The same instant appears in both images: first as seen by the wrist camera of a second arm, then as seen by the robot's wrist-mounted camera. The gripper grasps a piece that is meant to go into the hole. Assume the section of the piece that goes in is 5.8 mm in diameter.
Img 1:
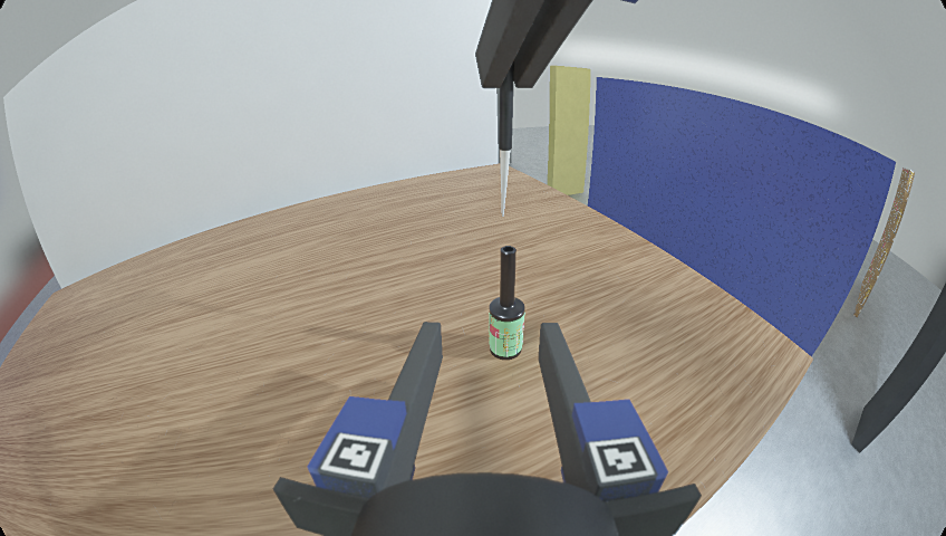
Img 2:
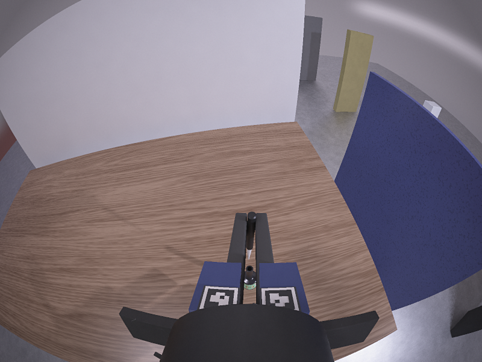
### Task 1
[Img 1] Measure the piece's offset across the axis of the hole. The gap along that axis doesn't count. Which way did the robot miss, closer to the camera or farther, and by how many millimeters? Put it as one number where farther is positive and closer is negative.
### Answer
+6 mm
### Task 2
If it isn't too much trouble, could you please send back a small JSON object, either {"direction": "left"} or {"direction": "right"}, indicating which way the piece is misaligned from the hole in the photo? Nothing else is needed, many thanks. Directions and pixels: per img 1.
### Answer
{"direction": "left"}
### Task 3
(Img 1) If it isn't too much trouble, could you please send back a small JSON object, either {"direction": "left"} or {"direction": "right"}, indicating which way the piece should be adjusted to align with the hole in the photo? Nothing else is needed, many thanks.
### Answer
{"direction": "right"}
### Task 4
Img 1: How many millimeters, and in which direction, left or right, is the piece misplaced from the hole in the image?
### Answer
3 mm, left
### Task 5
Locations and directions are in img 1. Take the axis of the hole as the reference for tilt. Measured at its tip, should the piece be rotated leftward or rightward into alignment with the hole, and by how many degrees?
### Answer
Rightward, 2°
